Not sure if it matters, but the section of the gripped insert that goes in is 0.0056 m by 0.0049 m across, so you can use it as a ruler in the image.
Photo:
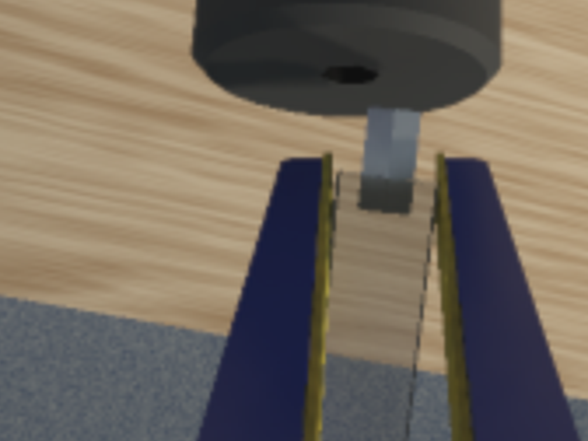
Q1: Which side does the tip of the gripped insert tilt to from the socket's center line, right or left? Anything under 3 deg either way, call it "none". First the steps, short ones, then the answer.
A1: Tip at (395, 109)
20 mm back along its center line: (370, 338)
If it were straight, that would be at (389, 338)
The difference has a component of 18.0 px left
At about 11.48 px/mm, that's 18.0 / 11.48 = 1.6 mm
Its back end leans asin(1.6 / 20) = 5° that way, so its tip points right
Final answer: right
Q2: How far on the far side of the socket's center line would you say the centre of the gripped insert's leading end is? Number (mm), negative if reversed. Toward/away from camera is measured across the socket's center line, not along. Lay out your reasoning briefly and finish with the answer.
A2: Tip at (395, 109), socket at (349, 75)
Gap along the axis ≈ 4.1 mm
Pushed straight in, it lands at (396, 67)
Its miss has a component of 9.3 px toward the camera
Scale that way ≈ 3.49 px/mm
Offset = 9.3 / 3.49 = 2.7 mm
Final answer: -2.7
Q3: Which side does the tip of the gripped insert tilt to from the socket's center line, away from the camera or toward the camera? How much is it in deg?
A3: toward, 16 deg
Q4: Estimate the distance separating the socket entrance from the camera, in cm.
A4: 13.5 cm
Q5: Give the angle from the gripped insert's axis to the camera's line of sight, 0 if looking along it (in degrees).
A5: 89 deg
